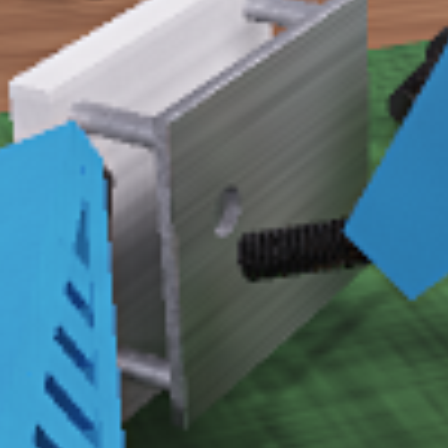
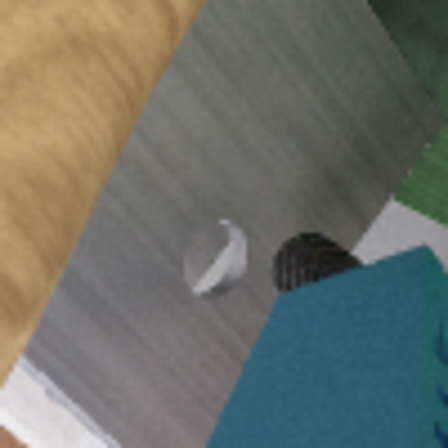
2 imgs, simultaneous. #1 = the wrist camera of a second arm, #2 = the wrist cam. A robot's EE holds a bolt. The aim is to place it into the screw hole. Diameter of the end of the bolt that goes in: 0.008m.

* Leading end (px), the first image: (247,257)
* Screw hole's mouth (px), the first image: (226,210)
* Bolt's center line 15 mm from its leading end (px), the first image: (334,245)
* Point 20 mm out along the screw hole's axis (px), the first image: (336,238)
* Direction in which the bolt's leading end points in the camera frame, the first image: [-0.91, 0.09, 0.41]
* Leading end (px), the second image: (306,267)
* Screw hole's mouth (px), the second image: (215,258)
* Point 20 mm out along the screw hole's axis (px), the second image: (345,298)
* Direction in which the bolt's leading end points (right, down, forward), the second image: [-0.45, -0.31, 0.83]
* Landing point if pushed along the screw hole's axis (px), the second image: (264,255)
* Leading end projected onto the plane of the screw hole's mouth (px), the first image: (211,248)

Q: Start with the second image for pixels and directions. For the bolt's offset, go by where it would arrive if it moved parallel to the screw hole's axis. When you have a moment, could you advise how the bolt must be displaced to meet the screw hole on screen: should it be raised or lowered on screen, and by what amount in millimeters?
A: Lowered, 2 mm

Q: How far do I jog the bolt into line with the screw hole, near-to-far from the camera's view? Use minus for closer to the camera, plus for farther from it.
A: -6 mm

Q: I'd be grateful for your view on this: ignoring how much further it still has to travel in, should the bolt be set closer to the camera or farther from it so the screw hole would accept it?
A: closer

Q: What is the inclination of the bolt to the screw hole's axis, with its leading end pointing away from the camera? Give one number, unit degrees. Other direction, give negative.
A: 18

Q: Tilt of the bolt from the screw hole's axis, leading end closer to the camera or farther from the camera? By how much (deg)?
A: Farther, 18°
